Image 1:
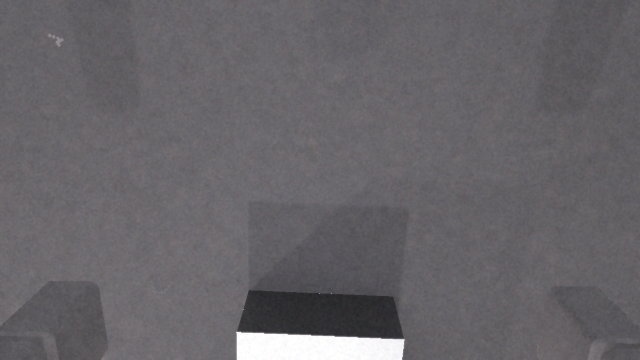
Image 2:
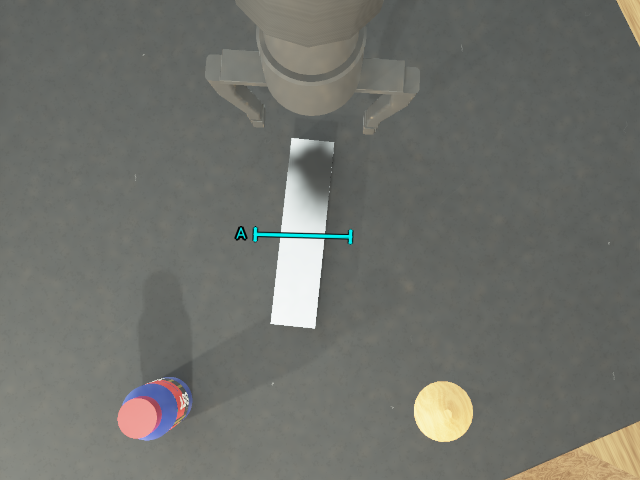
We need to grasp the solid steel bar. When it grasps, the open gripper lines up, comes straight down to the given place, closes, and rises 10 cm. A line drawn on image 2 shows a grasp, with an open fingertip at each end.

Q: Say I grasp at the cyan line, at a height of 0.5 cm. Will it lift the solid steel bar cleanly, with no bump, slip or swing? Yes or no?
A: Yes
